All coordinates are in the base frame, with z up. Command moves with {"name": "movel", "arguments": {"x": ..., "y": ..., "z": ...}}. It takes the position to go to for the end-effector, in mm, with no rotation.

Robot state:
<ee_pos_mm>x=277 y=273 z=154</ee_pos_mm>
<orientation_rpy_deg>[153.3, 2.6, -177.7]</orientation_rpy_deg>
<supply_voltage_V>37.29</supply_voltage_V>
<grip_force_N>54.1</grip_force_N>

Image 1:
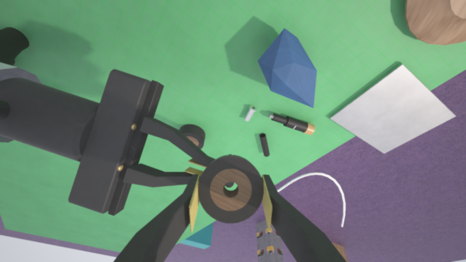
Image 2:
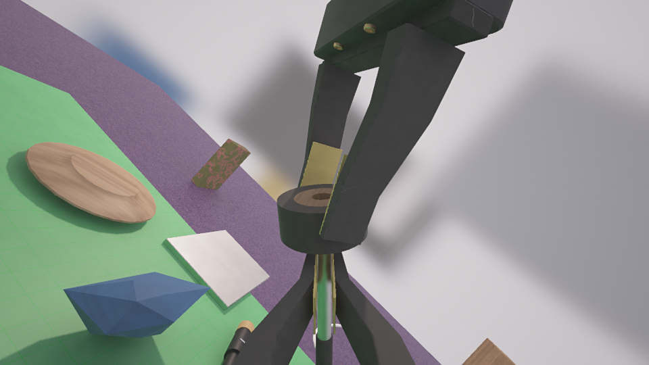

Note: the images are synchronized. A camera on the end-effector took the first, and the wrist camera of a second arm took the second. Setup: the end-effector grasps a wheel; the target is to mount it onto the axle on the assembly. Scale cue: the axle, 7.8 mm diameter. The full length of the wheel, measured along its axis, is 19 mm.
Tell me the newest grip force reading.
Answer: 54.1 N

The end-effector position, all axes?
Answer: x=277 y=273 z=154
